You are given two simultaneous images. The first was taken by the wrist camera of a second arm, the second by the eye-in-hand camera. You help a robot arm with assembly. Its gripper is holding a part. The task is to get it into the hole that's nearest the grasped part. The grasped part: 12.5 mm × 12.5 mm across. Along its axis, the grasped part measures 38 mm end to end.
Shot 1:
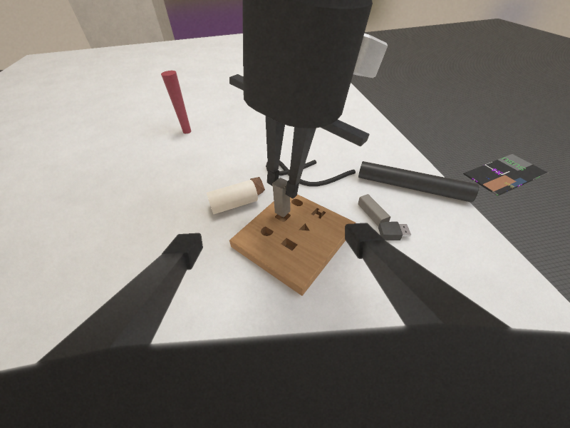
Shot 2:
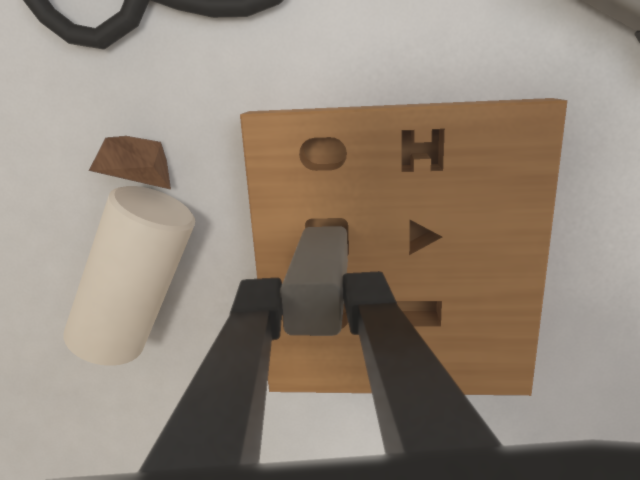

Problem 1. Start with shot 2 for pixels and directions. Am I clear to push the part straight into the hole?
Yes. It's lined up and straight, so push it straight in.
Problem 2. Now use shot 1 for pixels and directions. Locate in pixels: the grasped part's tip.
(282, 211)
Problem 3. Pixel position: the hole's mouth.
(282, 216)
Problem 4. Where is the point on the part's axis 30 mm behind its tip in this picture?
(281, 189)
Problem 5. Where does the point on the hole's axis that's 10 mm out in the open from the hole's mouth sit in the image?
(282, 209)
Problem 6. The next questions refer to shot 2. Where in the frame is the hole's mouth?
(327, 238)
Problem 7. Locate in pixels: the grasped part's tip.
(325, 247)
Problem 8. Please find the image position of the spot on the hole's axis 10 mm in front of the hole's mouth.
(324, 251)
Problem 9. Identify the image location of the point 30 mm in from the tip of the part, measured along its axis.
(314, 294)
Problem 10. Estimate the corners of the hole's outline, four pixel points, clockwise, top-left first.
(304, 218), (348, 217), (349, 258), (306, 259)
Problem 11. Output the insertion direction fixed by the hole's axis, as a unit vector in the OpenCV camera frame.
[0.08, -0.34, 0.94]
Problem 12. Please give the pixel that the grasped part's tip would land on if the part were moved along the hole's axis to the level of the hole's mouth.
(327, 239)
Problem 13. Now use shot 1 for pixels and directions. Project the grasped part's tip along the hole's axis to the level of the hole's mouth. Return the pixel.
(282, 216)
